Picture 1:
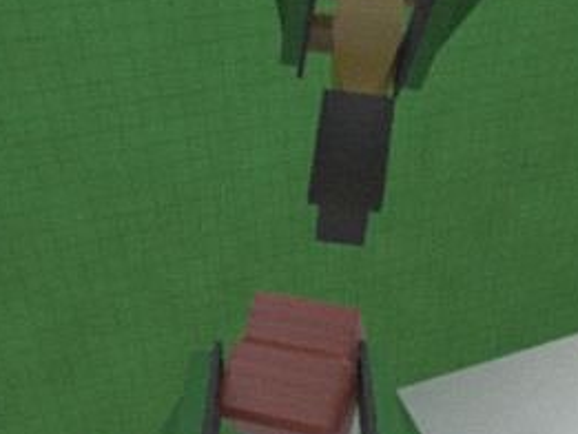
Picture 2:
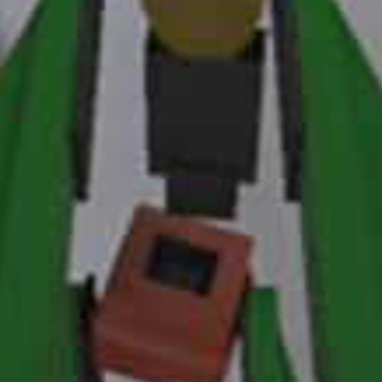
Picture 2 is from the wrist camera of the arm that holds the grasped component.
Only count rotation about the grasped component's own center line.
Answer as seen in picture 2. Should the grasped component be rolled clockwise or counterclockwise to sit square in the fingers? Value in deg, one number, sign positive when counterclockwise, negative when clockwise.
6
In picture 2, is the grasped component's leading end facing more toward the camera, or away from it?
away
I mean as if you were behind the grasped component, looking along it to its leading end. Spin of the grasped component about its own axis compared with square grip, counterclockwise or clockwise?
clockwise
